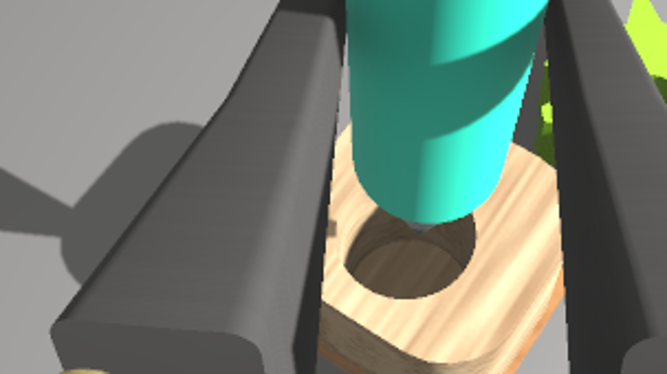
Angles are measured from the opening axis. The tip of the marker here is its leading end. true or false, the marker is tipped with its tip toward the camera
false
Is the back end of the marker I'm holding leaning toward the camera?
Yes.
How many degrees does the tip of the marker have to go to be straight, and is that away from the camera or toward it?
3°, toward the camera
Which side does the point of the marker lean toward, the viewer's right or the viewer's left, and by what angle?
The viewer's left, 2°
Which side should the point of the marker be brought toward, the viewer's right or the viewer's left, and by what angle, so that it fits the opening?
The viewer's right, 2°
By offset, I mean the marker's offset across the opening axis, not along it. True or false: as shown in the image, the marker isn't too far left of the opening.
True
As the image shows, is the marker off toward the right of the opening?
Yes
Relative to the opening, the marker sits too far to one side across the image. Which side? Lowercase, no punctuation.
right
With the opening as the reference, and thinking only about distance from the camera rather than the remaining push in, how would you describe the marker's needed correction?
Further from the camera
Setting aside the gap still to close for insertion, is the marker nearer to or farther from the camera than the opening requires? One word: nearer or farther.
nearer
